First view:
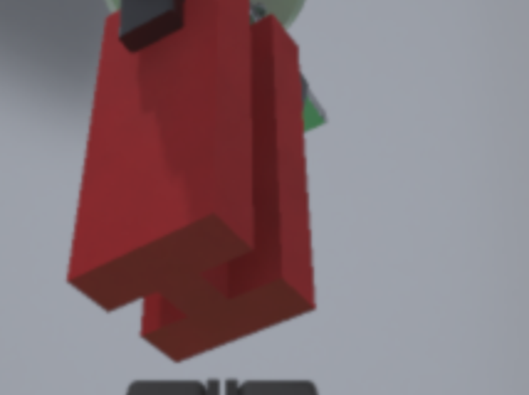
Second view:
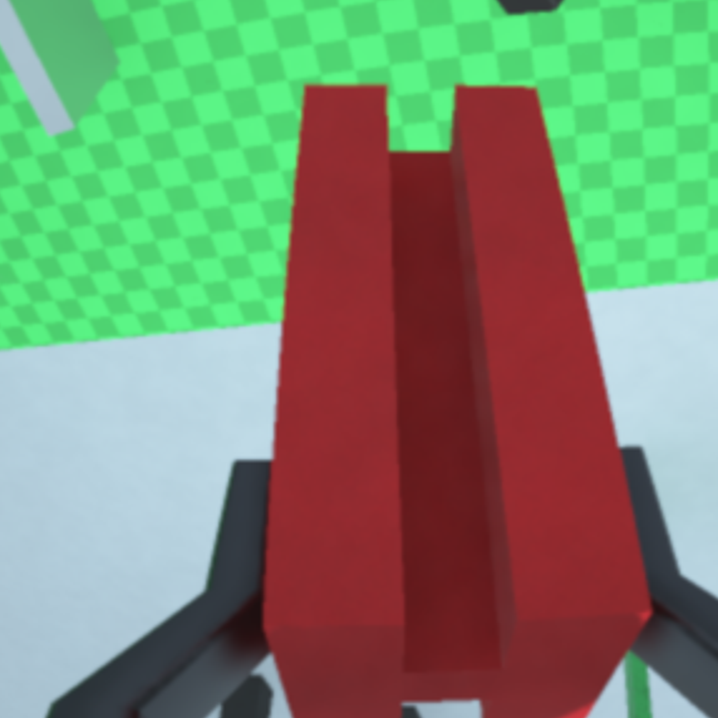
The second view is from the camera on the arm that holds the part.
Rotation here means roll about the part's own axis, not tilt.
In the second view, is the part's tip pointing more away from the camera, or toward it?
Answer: Away
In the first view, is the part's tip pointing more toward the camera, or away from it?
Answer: Toward
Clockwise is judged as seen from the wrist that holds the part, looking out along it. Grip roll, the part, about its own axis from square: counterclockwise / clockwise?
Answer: Clockwise
